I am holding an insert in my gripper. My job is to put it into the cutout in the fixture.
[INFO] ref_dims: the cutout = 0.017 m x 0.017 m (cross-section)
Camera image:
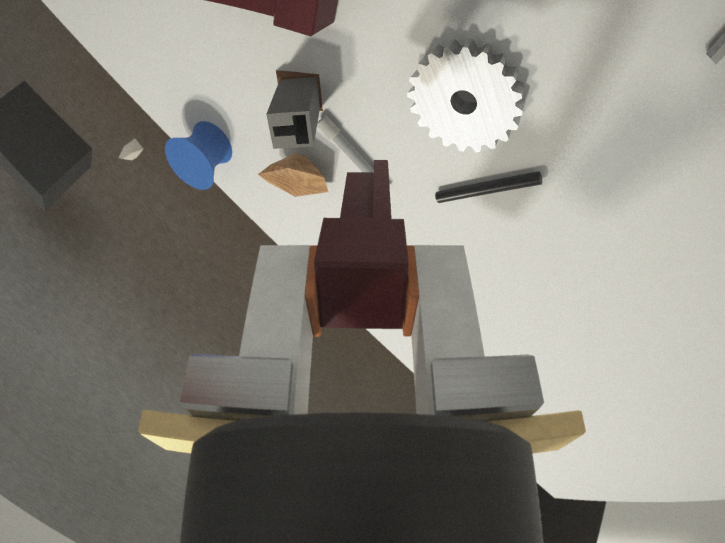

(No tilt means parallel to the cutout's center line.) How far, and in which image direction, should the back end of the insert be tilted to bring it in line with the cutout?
3.9° to the right
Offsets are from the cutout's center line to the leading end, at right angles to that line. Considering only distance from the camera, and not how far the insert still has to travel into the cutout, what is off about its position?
It is too close to the camera
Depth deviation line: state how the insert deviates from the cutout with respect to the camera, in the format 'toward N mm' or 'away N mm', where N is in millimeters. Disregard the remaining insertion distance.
toward 9 mm
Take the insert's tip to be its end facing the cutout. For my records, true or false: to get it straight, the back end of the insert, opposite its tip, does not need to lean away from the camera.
False
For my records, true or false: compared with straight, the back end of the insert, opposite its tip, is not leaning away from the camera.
True
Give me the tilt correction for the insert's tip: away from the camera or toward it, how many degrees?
Toward the camera, 13.3°
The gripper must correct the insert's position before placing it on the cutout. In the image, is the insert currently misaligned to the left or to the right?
To the right
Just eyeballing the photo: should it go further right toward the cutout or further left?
It should go further left.
